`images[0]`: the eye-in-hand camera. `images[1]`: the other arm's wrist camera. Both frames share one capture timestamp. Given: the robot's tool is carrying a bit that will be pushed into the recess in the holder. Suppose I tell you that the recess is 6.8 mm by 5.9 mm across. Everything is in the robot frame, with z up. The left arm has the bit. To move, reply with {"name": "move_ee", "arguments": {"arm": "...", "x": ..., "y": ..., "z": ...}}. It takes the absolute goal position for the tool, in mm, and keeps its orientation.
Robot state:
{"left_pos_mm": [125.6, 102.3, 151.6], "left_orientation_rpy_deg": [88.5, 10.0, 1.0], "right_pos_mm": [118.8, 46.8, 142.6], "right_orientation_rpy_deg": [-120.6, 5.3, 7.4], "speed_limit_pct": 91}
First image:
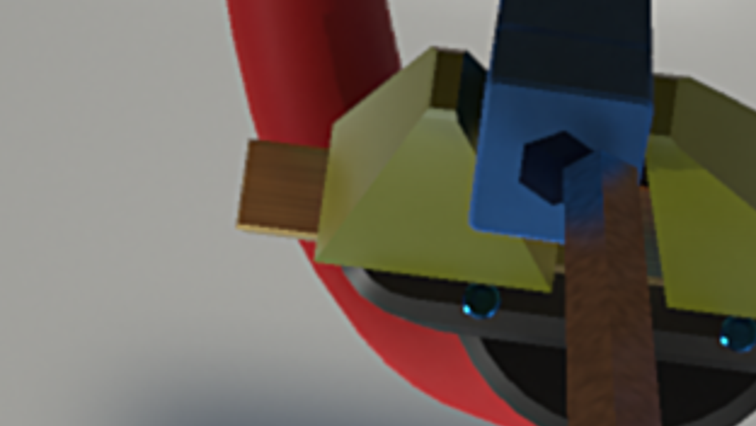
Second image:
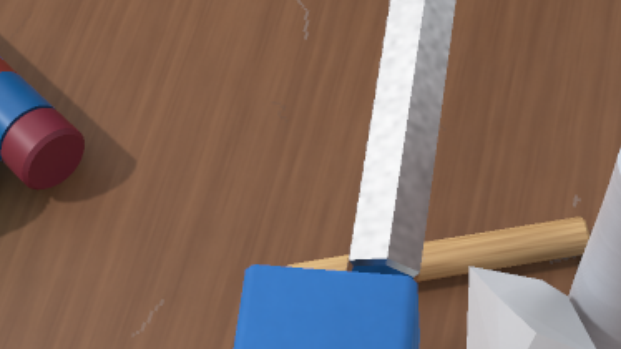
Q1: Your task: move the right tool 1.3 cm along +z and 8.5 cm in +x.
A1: {"name": "move_ee", "arguments": {"arm": "right", "x": 203.8, "y": 46.8, "z": 155.6}}
